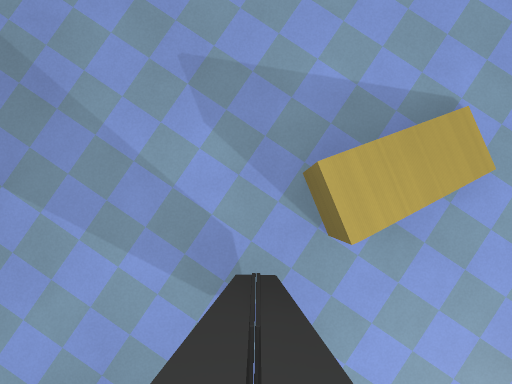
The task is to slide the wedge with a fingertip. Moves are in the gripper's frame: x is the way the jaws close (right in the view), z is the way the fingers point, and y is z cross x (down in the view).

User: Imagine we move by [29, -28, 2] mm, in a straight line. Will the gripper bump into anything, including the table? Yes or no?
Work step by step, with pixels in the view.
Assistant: Path of the gripper's tip: [255, 297] to [347, 217]
Height above the table: 7 mm to 11 mm
After 22 mm, a finger hits the wedge at [347, 242].
Answer: Yes

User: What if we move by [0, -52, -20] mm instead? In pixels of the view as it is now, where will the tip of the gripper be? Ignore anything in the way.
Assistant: [259, 144]

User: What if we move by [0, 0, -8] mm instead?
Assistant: [255, 308]

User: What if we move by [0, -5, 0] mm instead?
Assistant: [255, 284]
